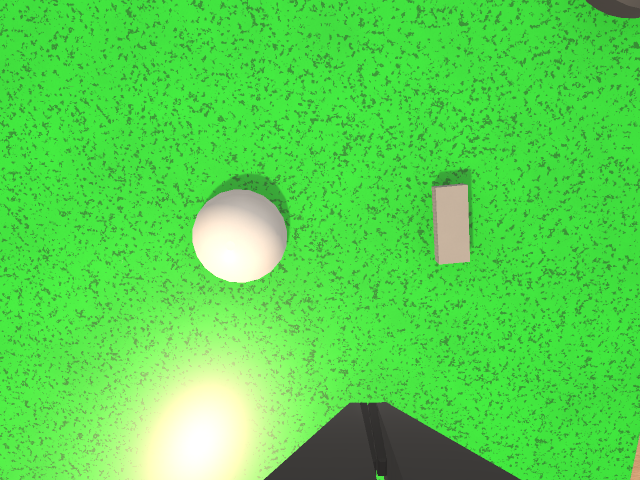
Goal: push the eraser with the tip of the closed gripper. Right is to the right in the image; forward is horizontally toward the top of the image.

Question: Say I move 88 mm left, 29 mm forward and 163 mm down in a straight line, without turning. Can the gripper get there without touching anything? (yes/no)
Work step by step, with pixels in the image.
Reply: Path of the gripper's tip: (367, 408) to (208, 218)
Height above the table: 175 mm to 12 mm
After 168 mm, a finger hits the dome at (223, 230).
Answer: no
